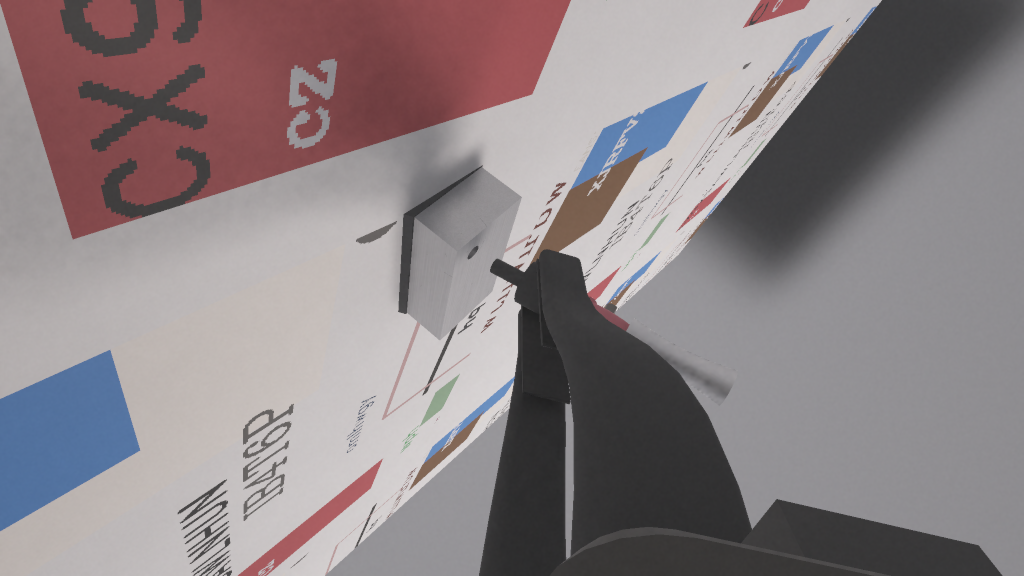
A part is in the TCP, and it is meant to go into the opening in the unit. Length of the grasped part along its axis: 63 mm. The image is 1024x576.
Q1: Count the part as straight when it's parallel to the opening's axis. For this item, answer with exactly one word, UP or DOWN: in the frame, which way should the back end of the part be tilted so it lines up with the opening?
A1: DOWN

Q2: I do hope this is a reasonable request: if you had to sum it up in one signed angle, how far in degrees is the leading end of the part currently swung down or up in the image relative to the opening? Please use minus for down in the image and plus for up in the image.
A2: -10°

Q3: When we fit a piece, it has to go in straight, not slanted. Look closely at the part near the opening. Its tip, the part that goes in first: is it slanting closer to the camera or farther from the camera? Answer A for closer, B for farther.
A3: B

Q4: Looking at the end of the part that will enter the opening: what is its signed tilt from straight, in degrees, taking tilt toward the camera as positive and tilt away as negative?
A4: -3°

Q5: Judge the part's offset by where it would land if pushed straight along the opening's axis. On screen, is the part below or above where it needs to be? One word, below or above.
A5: above

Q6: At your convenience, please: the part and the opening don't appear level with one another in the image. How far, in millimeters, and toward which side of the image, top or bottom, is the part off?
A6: Toward the top, 0.7 mm

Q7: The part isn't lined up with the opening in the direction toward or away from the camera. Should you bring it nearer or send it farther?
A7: Nearer
